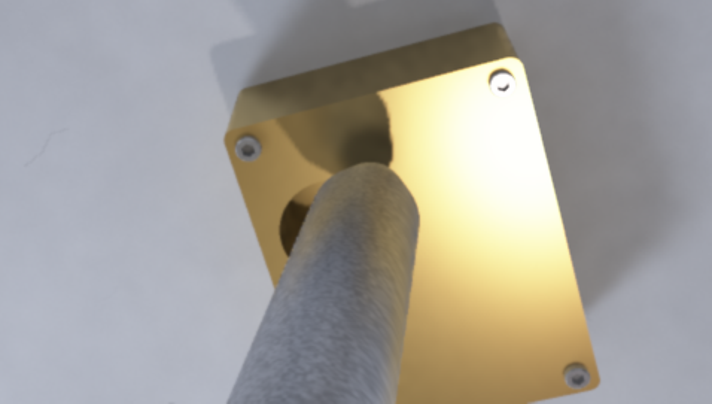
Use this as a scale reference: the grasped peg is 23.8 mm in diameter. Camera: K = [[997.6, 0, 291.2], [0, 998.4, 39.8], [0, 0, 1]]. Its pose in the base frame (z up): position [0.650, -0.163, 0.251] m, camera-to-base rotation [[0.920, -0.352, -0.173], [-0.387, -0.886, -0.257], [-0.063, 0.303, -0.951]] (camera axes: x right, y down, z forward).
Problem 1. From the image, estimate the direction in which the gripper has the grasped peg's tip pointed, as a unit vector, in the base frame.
[0.07, -0.13, -0.99]
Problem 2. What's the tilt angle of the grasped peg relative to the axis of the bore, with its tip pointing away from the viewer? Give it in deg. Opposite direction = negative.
5
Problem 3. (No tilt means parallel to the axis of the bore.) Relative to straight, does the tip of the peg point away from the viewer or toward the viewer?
away
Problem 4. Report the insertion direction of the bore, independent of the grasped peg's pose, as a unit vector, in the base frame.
[0.00, 0.00, -1.00]
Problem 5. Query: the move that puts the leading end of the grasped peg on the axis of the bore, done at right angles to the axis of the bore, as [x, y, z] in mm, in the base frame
[-13.7, -11.7, 0.0]
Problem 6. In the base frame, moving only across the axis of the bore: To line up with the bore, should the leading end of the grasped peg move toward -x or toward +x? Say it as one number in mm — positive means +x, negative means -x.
-13.7
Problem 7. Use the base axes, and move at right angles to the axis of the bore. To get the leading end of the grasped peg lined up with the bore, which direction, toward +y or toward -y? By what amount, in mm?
-y, 11.7 mm
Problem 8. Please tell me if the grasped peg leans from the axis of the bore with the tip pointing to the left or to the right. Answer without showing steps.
right
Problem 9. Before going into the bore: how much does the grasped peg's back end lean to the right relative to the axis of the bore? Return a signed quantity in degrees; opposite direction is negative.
-7
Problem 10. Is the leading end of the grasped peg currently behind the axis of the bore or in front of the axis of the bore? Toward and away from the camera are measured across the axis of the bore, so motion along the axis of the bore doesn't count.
in front
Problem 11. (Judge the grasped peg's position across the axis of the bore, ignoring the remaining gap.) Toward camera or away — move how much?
16.0 mm away from the camera.
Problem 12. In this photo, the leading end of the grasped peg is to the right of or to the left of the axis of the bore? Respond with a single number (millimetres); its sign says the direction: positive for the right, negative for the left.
8.3
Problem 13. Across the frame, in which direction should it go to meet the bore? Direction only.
left
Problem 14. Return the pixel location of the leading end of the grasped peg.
(371, 195)
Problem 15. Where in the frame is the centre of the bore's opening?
(336, 231)
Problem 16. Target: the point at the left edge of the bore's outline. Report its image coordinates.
(279, 230)
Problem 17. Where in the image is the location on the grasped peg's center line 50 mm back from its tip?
(344, 293)
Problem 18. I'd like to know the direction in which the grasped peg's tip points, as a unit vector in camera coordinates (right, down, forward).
[0.18, -0.21, 0.96]
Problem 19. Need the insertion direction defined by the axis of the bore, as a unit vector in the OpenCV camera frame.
[0.06, -0.30, 0.95]
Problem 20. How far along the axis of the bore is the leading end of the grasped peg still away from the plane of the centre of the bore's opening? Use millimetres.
11.7 mm
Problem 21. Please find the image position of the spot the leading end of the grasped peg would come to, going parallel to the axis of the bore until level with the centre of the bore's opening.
(370, 173)
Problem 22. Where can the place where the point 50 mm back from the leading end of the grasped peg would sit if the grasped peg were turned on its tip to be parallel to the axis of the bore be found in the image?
(375, 318)
